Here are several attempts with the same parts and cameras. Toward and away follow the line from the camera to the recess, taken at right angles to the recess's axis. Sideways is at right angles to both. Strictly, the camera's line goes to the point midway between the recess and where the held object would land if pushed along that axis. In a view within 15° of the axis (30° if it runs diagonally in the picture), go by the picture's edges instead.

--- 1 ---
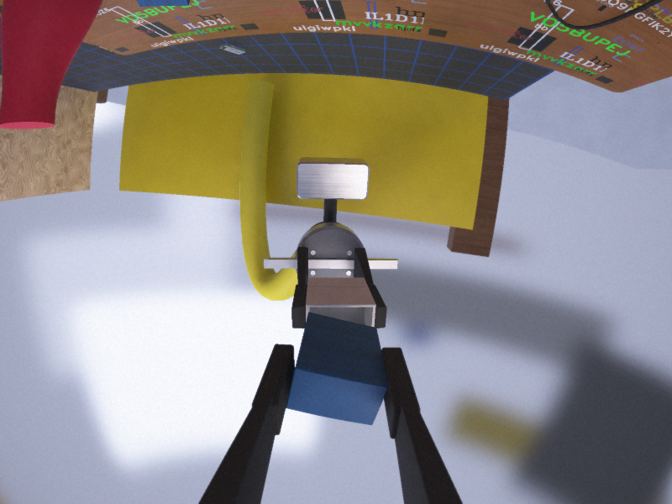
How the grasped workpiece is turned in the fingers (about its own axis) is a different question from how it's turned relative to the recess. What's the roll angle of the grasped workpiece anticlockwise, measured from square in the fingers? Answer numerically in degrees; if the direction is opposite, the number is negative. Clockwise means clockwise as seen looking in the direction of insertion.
-13
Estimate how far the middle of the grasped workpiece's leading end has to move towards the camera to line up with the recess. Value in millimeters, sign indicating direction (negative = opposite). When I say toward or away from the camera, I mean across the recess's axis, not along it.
-4.2
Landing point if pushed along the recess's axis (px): (335,318)
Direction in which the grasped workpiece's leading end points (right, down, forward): [0.02, -0.23, 0.97]

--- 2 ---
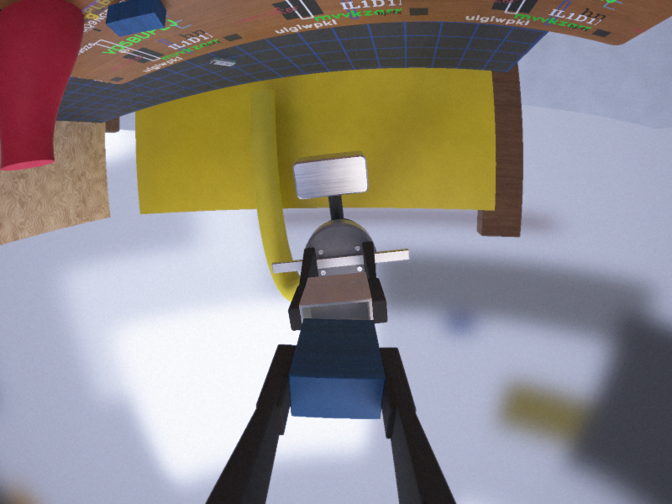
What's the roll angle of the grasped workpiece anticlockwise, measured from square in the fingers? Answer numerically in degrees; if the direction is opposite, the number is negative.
0
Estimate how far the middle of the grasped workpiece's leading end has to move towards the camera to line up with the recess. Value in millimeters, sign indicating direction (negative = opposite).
0.1
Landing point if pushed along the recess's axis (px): (338,323)
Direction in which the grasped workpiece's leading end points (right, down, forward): [0.02, -0.23, 0.97]

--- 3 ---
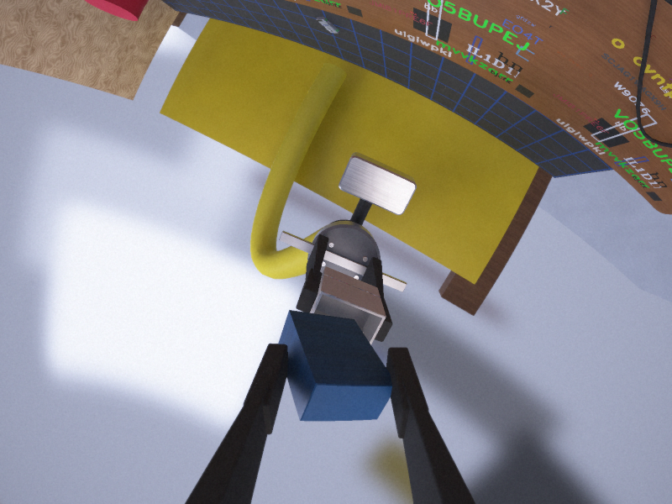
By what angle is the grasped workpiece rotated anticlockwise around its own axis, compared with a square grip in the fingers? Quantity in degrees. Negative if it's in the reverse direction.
-19
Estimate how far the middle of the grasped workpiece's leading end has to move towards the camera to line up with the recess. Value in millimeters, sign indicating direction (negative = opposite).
-4.1
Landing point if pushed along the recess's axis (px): (319,314)
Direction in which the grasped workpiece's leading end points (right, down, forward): [-0.30, -0.37, 0.88]

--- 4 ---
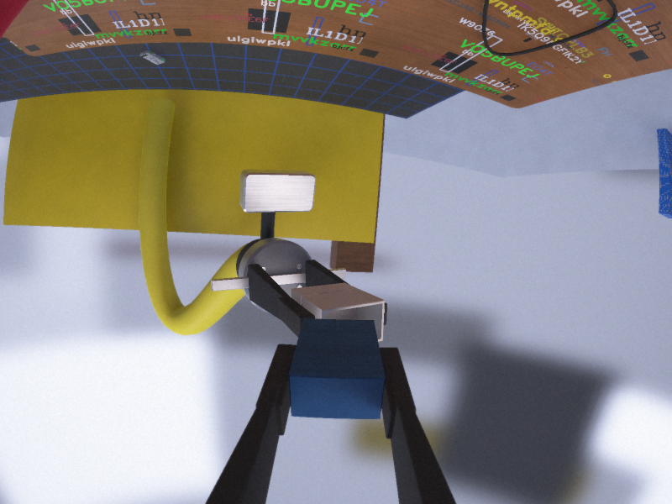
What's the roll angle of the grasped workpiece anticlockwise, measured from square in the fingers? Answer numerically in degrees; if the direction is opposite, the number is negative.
0
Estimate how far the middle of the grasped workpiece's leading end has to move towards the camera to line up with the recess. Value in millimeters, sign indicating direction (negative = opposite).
-12.1
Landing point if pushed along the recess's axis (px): (329,330)
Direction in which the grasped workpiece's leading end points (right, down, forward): [0.02, -0.23, 0.97]

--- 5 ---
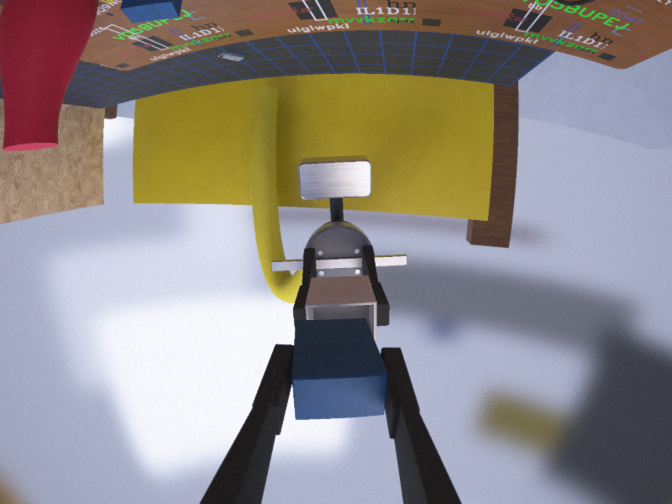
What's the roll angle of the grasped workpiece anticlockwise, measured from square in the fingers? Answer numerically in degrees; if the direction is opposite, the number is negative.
1
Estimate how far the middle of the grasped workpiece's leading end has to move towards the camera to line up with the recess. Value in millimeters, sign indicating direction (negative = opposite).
-2.4
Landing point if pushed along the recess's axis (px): (331,320)
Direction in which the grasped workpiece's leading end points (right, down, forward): [-0.09, -0.23, 0.97]

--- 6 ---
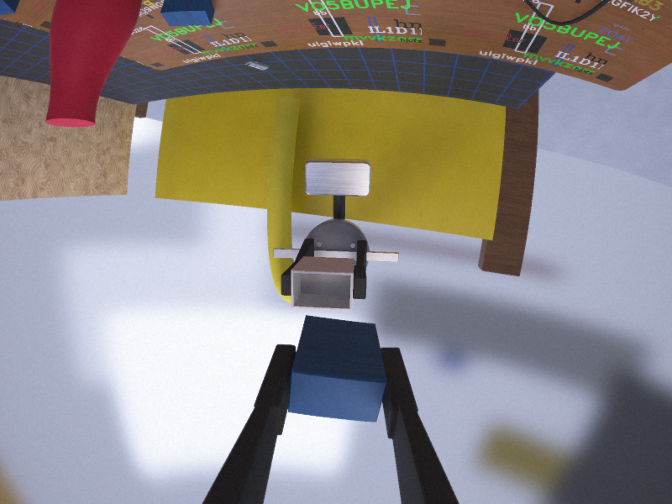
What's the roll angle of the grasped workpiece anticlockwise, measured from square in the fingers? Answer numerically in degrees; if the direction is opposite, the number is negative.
-6
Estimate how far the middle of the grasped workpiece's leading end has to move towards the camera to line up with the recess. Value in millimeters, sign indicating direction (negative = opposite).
7.2
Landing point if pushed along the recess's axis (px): (342,307)
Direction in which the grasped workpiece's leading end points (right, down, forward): [0.02, -0.23, 0.97]

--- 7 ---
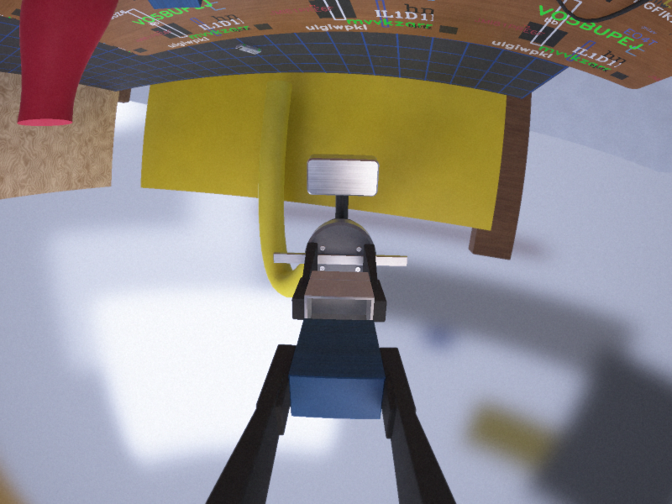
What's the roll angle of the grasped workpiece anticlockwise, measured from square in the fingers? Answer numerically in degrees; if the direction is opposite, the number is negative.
0
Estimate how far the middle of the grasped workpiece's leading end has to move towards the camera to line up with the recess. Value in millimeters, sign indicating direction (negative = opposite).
0.0
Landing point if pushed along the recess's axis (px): (338,317)
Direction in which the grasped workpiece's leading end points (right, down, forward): [0.02, -0.23, 0.97]

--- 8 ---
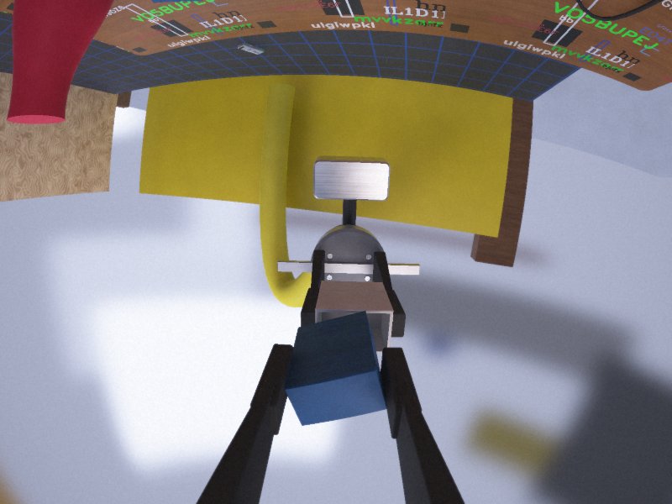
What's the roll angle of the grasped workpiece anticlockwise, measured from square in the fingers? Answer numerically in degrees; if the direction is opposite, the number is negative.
17
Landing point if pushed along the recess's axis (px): (337,332)
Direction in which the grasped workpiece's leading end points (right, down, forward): [0.00, -0.25, 0.97]
